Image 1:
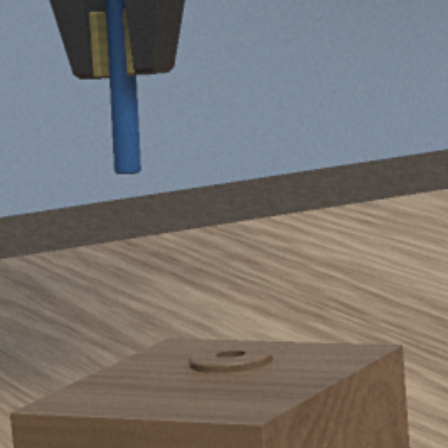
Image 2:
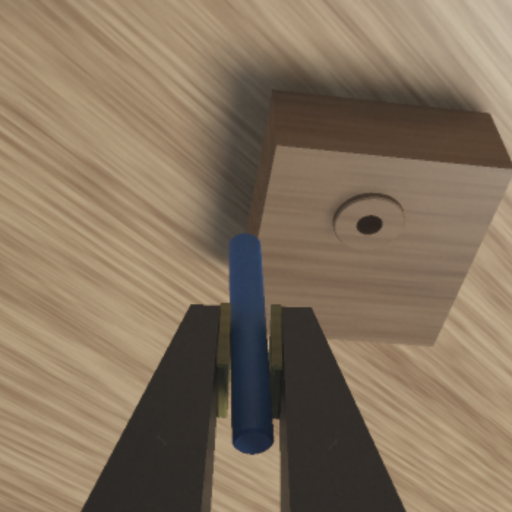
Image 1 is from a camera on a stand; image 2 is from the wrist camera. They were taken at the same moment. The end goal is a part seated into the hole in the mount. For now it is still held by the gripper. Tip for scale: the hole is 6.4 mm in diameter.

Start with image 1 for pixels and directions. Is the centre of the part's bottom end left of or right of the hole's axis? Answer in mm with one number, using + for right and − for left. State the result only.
-18.3

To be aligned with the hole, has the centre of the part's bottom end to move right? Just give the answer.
yes

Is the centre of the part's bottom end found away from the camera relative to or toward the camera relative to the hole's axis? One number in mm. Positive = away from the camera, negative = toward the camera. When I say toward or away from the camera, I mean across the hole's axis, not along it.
36.4

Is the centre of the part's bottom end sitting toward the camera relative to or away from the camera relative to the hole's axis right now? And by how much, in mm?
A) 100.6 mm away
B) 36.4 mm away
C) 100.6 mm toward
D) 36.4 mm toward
B

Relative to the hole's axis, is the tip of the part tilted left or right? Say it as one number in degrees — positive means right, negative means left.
-2

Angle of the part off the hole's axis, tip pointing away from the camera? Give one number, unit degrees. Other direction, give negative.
-4

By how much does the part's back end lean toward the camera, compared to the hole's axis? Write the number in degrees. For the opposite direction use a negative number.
-4

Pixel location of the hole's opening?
(230, 354)

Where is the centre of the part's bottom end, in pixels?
(127, 173)

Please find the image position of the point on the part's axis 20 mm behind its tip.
(123, 81)

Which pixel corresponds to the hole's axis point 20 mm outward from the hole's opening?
(222, 259)

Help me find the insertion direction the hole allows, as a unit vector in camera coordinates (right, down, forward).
[0.10, 0.97, 0.23]

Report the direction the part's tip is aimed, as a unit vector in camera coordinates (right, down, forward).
[0.05, 0.98, 0.17]

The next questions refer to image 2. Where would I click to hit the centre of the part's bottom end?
(244, 244)

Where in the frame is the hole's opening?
(369, 225)

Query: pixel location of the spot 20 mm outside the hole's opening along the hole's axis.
(381, 286)

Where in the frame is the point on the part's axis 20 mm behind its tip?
(248, 323)

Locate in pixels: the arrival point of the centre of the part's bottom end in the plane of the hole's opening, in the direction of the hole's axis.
(242, 135)

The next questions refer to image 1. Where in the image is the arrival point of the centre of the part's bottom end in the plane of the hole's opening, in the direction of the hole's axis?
(142, 325)
